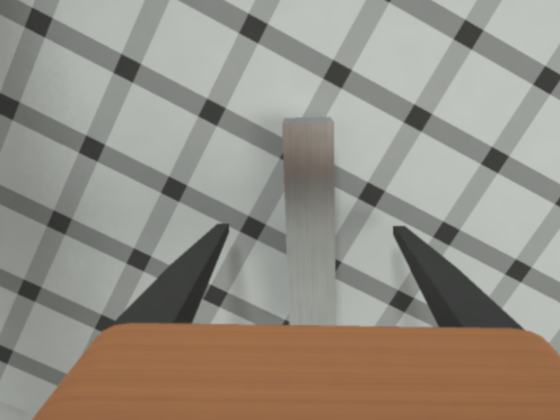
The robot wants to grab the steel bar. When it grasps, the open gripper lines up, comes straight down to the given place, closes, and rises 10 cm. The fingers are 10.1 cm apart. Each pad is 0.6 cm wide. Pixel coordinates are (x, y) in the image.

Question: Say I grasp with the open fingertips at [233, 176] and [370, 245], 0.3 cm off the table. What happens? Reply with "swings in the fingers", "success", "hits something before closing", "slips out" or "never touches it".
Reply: slips out
